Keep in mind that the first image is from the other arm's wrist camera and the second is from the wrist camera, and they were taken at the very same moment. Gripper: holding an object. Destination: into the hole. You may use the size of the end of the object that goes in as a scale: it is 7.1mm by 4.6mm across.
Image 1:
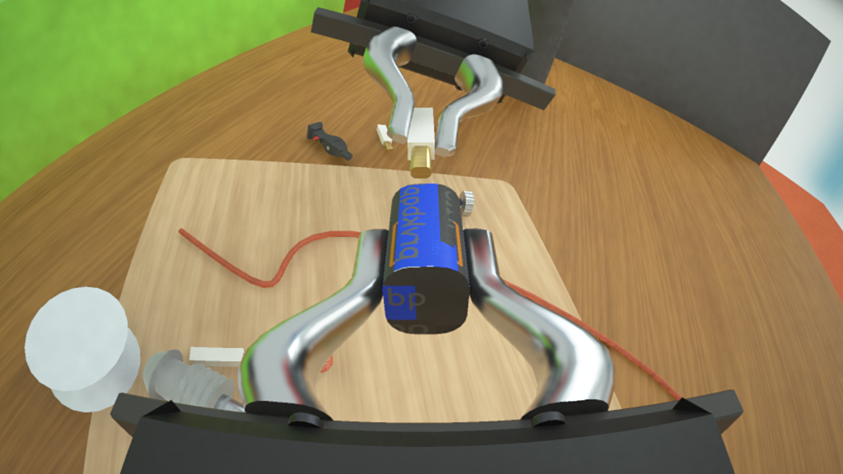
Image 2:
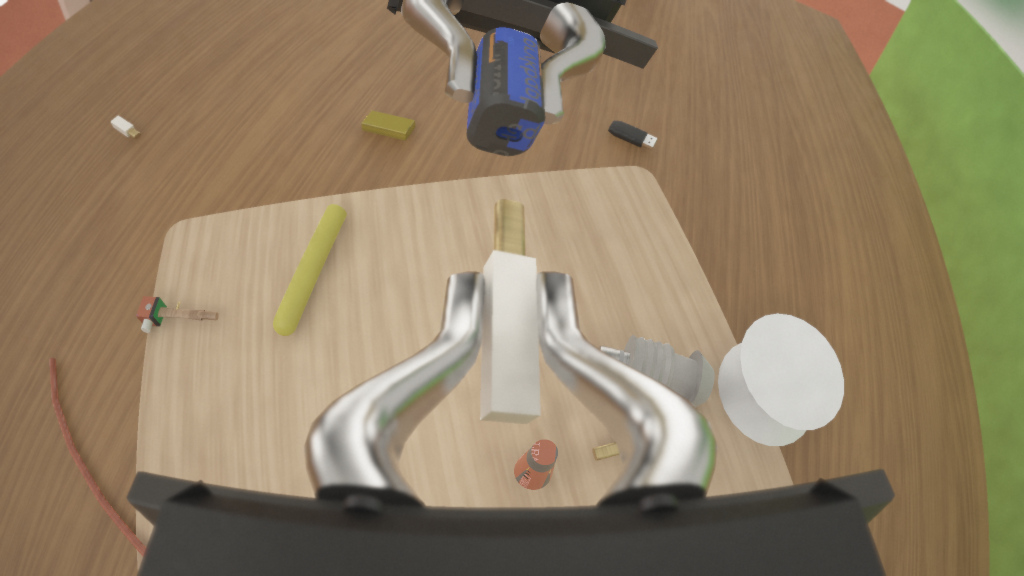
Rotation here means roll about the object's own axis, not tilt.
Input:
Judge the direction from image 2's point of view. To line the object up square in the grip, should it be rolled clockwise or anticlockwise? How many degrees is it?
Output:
20 degrees anticlockwise

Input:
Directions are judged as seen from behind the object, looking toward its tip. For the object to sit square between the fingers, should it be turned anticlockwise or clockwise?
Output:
Anticlockwise

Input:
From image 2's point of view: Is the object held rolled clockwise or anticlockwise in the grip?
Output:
Clockwise

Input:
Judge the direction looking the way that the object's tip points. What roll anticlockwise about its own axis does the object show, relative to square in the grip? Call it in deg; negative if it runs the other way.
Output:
-20
